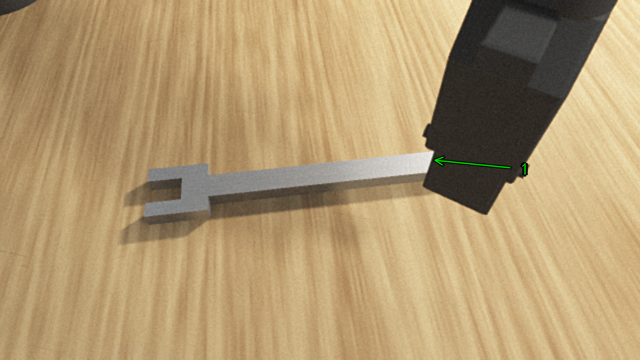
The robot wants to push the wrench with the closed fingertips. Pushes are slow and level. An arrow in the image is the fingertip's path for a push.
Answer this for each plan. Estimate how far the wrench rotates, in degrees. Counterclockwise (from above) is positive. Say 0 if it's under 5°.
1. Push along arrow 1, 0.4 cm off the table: 0
